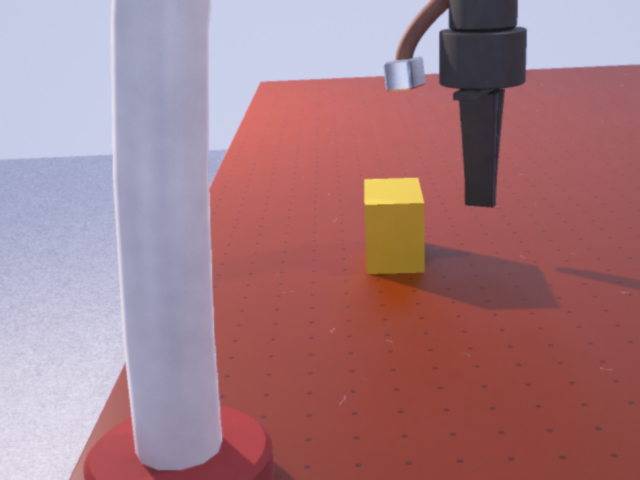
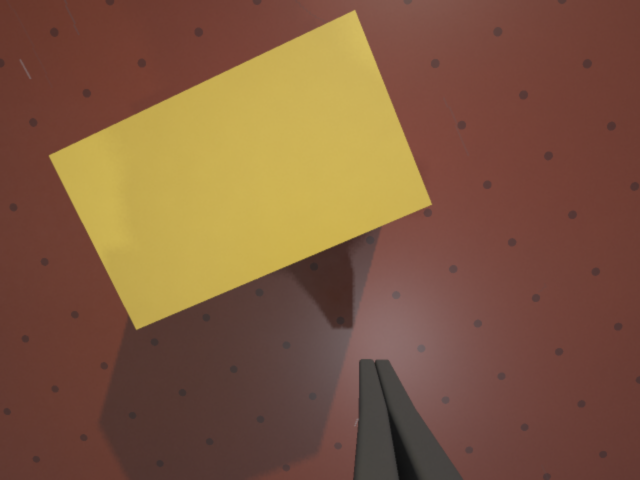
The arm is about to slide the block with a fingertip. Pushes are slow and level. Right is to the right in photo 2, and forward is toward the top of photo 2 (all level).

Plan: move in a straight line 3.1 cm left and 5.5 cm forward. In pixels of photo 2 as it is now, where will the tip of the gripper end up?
(266, 211)

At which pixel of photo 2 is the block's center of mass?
(263, 186)

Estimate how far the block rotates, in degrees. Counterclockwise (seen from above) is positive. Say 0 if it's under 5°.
0

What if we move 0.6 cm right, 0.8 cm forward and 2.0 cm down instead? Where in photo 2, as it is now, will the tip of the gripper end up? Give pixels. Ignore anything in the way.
(383, 345)

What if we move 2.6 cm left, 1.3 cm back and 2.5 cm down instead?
(295, 389)

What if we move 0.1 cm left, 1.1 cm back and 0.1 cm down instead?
(370, 430)

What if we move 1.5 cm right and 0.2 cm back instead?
(422, 404)

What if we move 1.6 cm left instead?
(321, 396)

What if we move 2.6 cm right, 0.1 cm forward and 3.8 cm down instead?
(425, 341)
